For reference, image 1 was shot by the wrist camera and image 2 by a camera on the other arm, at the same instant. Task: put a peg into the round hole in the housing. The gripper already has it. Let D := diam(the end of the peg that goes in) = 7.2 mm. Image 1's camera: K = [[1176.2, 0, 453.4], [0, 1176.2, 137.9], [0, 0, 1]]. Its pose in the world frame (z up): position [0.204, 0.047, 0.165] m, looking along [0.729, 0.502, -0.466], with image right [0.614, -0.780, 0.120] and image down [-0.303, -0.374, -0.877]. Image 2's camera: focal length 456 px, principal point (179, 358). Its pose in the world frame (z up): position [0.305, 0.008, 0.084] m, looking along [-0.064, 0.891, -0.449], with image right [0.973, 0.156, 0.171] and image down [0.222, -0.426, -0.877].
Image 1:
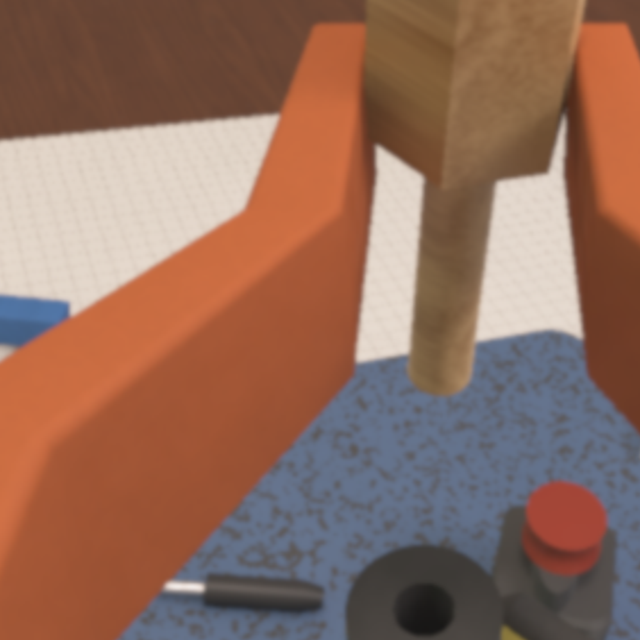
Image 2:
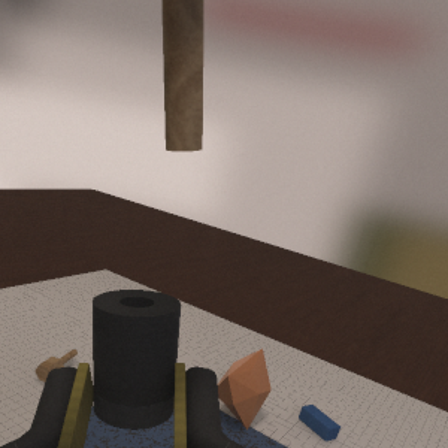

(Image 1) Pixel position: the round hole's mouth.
(424, 609)

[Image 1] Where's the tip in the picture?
(439, 370)

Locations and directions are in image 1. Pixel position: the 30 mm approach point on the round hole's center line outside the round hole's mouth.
(428, 429)

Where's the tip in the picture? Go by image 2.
(184, 149)

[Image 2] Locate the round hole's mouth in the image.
(137, 302)

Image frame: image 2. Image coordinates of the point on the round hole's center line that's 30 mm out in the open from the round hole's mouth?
(141, 148)

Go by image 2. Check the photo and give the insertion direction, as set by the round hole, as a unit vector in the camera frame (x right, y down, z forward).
[-0.07, 0.91, 0.41]

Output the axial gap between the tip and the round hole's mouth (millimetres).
30 mm

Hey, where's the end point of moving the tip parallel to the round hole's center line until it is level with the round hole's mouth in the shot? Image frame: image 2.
(174, 299)

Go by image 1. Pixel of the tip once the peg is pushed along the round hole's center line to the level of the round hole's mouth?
(434, 550)

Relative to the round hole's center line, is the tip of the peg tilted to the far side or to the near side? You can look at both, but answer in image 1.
far side

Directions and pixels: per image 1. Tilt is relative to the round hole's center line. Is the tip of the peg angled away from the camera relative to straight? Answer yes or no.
yes

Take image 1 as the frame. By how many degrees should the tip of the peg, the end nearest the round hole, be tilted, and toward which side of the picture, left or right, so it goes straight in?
3° to the right

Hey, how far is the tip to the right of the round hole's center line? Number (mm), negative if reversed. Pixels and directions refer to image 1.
1

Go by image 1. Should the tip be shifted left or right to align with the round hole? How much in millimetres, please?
left, 1 mm

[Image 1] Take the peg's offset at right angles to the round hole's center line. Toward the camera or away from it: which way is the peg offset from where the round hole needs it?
Away

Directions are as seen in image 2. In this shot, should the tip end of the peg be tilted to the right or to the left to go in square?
It should be tilted to the left.

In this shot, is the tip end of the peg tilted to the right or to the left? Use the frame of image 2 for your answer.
It's tilted to the right.
